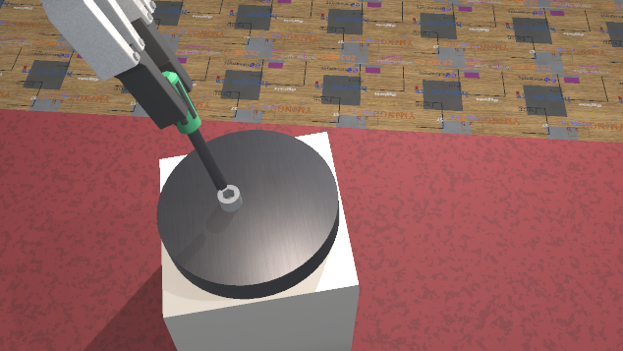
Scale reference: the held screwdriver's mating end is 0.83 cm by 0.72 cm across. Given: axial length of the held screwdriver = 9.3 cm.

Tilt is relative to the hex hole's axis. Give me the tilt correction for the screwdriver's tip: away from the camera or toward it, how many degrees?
Away from the camera, 18°
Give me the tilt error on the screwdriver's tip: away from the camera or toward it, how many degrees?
Toward the camera, 18°
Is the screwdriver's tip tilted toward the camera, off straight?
Yes.
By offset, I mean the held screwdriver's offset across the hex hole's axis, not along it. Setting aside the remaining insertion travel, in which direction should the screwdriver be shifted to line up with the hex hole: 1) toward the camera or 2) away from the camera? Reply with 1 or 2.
1
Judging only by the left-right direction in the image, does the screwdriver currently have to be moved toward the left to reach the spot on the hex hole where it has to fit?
No
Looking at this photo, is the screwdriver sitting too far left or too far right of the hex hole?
It's sitting too far left.
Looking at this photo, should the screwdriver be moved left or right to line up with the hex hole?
It should be moved right.
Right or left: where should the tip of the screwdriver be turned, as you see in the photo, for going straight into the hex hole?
left
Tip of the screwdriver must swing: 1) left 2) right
1
